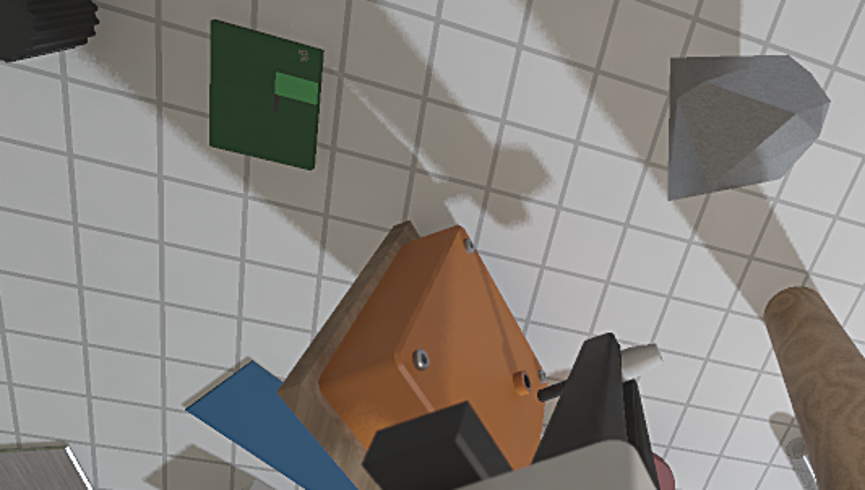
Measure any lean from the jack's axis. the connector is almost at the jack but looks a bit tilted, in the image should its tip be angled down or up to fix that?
its tip should be angled up.

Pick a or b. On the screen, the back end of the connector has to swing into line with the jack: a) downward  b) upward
a

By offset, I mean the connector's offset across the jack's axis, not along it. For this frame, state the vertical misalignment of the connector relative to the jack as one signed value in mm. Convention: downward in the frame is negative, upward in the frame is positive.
-5.0 mm

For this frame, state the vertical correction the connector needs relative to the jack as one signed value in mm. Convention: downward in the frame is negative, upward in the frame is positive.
+5.0 mm
